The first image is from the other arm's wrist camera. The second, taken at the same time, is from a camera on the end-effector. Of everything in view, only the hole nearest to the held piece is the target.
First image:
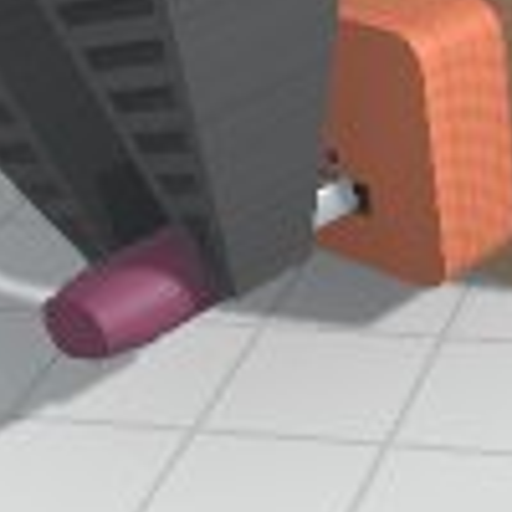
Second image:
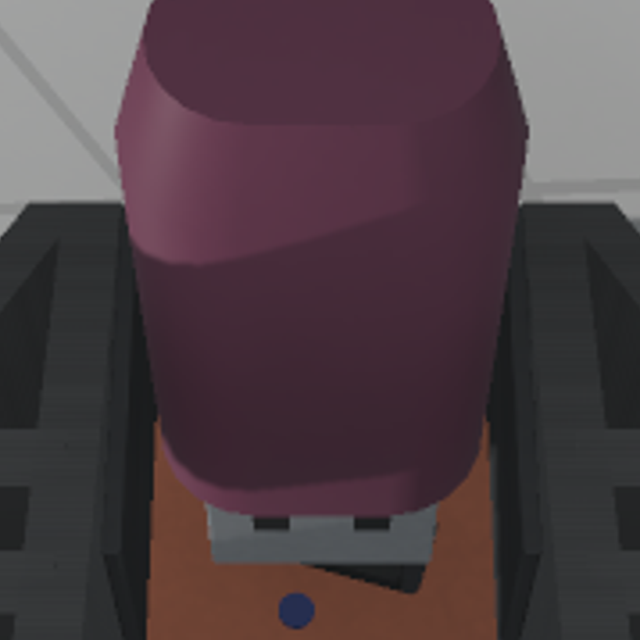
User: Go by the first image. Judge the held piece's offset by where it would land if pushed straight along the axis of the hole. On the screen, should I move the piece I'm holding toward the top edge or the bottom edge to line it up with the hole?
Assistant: bottom
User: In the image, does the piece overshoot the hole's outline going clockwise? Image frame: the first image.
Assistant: No.
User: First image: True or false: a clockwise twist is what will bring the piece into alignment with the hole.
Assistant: True
